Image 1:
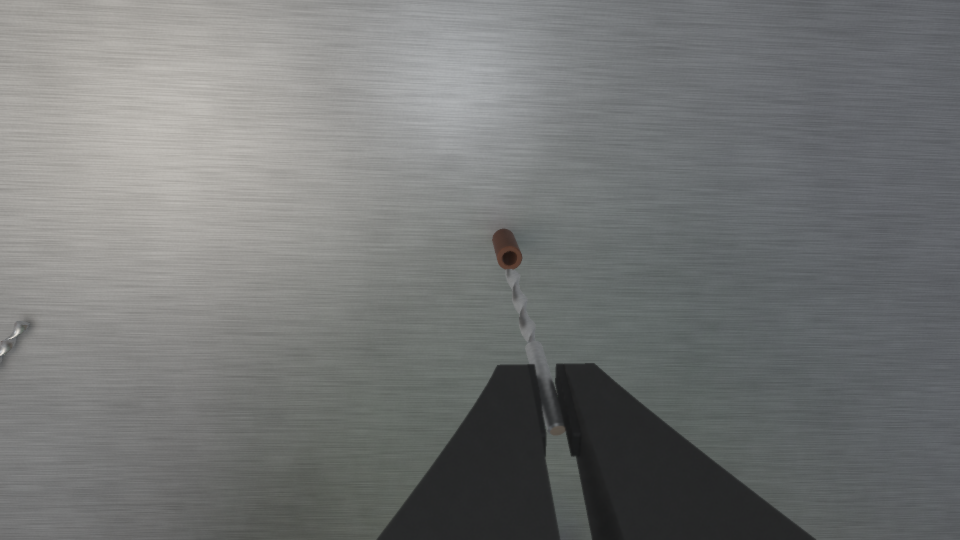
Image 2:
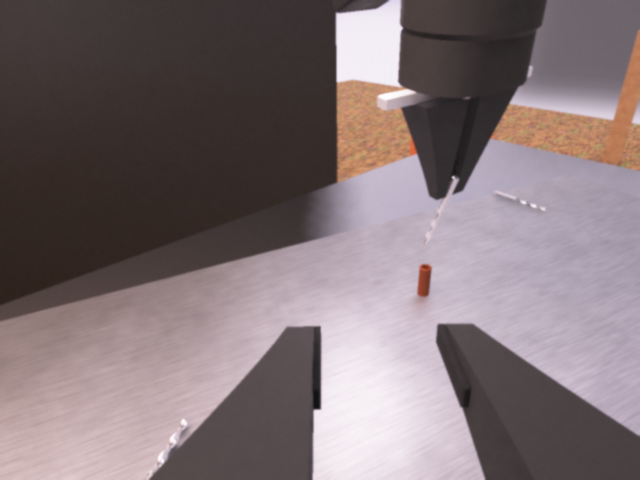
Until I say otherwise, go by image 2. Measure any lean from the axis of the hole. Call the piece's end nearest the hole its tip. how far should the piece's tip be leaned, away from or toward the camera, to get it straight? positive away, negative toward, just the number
-10.0°
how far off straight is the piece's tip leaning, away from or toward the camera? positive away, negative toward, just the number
+10.0°
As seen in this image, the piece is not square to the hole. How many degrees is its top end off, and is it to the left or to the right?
15.2 degrees, to the right
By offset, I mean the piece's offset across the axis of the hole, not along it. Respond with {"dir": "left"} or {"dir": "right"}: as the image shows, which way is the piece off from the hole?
{"dir": "left"}
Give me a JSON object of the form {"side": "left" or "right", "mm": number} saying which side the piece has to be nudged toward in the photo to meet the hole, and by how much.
{"side": "right", "mm": 2}
